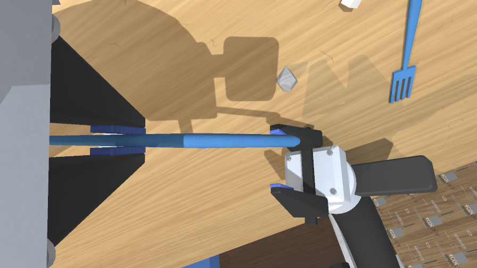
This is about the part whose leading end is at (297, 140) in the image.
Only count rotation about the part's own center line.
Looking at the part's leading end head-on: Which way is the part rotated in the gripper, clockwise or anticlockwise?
Anticlockwise
